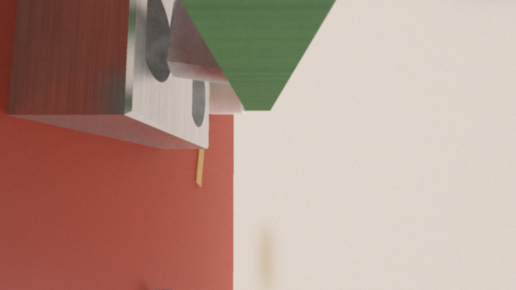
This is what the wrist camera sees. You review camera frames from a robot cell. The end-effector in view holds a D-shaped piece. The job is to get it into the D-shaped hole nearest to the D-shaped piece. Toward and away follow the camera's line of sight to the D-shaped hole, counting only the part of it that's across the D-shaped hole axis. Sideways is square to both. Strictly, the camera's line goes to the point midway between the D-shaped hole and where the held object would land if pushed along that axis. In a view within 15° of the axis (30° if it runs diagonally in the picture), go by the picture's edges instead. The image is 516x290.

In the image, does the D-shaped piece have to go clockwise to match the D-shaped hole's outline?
Yes.
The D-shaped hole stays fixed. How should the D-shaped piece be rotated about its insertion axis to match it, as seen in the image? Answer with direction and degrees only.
clockwise 2 degrees
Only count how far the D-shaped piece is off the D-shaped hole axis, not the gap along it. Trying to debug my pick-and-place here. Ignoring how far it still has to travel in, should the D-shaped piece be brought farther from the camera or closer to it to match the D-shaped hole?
Closer
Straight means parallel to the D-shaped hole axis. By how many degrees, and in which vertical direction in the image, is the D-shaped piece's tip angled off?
7° up
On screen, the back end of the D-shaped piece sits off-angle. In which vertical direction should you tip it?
Up
